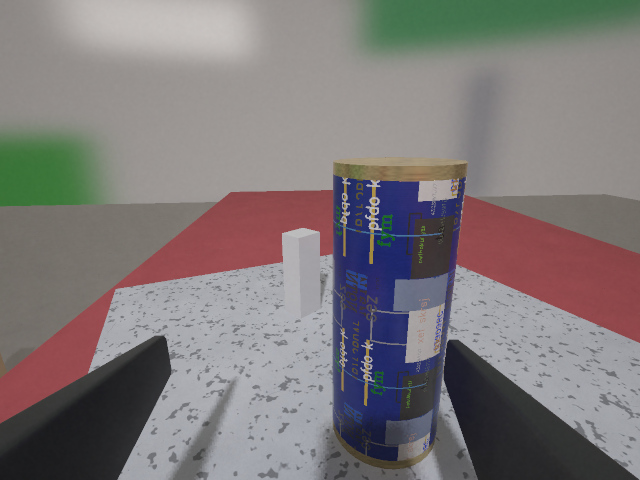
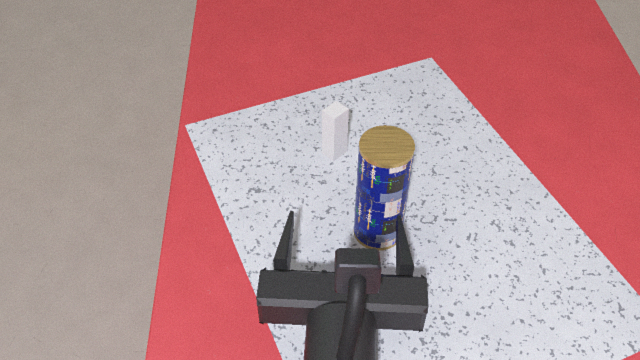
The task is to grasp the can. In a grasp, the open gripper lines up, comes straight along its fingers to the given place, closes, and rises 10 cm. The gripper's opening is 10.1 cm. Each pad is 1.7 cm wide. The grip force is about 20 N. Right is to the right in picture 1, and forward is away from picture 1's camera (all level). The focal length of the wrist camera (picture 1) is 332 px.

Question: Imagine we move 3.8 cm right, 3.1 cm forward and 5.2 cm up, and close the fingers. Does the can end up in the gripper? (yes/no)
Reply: yes
